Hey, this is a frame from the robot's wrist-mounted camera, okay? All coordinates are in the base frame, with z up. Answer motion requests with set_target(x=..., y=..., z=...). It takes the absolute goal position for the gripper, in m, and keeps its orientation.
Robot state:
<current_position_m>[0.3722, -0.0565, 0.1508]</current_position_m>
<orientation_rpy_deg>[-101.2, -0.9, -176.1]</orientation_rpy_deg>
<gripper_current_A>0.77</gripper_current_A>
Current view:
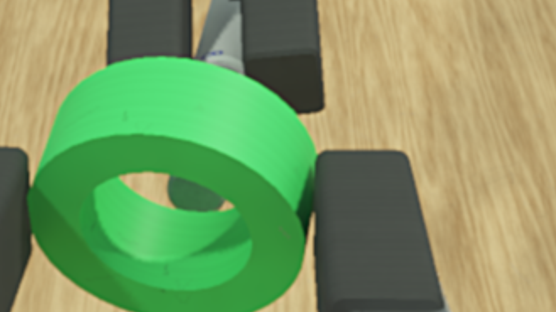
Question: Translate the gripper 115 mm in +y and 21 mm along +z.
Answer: set_target(x=0.3722, y=0.0585, z=0.1718)
